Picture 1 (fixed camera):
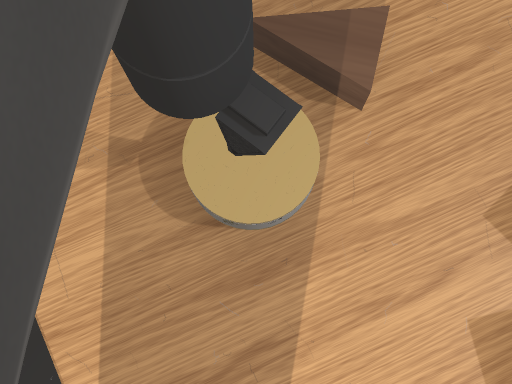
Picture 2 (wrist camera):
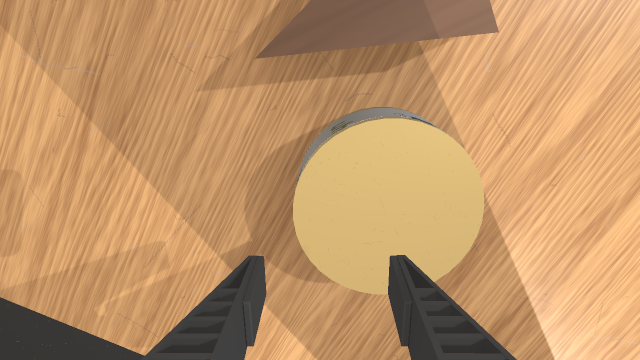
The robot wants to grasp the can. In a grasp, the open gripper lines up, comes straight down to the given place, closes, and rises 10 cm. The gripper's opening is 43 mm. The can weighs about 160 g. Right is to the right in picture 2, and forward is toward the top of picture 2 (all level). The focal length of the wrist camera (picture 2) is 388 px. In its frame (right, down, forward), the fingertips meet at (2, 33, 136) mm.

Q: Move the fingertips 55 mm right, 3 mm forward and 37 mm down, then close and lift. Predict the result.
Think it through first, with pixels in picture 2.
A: Open fingertips: (402, 223) and (502, 222)
Their height above the table: 40 mm
Way in: clear.
Between the pads: nothing. They close 5 mm short of it.
Answer: The fingers miss it, and close on air.
